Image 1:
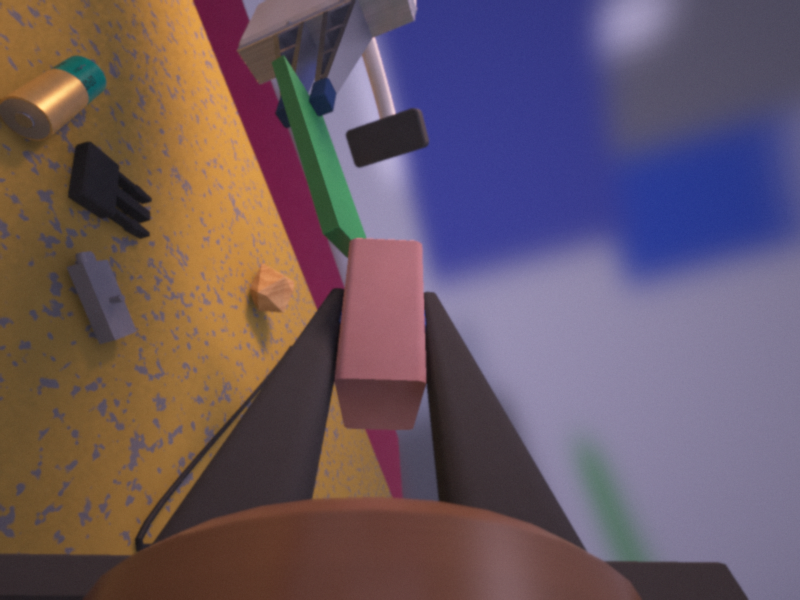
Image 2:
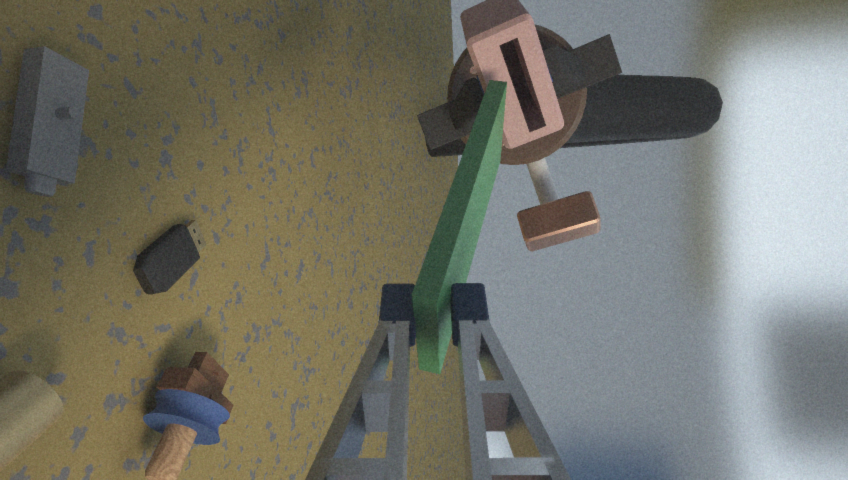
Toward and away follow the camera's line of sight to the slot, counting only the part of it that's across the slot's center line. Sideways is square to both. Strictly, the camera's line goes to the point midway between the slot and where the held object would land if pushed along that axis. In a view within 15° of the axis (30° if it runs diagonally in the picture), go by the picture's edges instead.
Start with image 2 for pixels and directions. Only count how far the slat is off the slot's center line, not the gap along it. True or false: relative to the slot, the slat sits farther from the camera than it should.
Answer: True
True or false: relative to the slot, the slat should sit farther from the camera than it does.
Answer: False
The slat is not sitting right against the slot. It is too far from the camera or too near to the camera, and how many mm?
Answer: Too far from the camera, by 6.7 mm.
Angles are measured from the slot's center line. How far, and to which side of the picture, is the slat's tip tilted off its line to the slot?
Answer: 19° to the right
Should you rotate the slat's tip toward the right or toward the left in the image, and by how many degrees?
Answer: Toward the left, 19°
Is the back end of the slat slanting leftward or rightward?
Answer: It slants leftward.
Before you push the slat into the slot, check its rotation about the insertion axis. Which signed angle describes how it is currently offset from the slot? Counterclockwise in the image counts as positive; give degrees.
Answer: -23°
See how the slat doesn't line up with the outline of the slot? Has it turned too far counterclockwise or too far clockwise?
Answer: clockwise
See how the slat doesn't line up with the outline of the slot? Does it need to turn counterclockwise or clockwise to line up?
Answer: counterclockwise
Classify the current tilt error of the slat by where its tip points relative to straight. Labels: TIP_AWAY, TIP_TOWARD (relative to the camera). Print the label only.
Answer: TIP_TOWARD
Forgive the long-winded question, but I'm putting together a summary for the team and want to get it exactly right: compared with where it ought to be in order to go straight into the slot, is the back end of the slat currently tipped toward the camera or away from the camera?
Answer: Away
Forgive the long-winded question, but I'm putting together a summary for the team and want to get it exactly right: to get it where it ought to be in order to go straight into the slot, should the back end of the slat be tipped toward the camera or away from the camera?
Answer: Toward
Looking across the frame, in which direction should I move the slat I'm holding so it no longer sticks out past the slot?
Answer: To the right.
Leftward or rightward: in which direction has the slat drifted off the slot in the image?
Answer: Leftward
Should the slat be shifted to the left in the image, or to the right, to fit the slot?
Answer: It should be shifted to the right.
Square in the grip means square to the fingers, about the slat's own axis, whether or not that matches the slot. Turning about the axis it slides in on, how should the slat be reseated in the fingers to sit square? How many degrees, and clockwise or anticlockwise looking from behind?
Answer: 2 degrees clockwise
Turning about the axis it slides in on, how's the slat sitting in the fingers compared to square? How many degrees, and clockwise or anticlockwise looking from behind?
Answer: 2 degrees anticlockwise
